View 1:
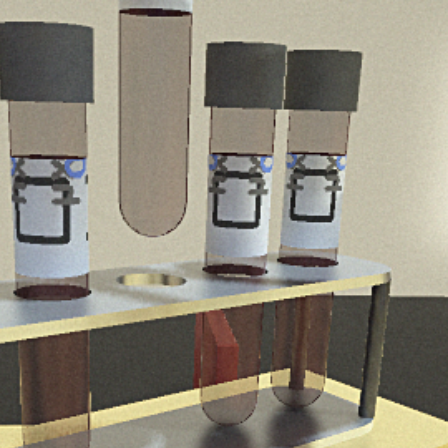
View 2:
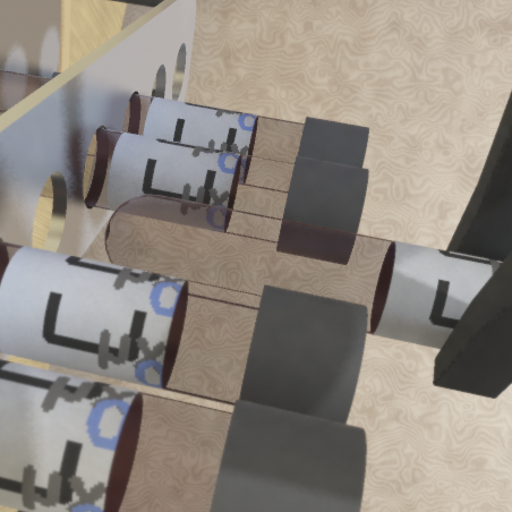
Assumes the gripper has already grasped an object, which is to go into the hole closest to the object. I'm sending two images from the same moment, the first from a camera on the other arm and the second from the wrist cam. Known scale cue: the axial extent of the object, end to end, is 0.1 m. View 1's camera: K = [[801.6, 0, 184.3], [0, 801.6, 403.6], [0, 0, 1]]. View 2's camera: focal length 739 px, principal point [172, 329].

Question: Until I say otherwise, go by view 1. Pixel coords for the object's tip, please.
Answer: [152, 236]
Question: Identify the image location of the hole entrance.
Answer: [151, 280]
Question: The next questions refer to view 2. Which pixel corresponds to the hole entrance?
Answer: [50, 220]
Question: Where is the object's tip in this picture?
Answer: [107, 231]
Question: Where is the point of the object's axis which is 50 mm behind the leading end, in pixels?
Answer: [385, 288]
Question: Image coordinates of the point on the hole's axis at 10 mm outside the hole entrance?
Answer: [103, 230]
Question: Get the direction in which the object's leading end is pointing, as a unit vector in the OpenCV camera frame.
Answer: [-0.97, -0.21, 0.12]
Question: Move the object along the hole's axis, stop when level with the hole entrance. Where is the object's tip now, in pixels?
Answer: [50, 220]
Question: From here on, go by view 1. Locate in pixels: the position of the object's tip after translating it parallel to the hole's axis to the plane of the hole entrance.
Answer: [151, 280]
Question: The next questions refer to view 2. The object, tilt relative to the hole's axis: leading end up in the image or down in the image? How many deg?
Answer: 0.0°
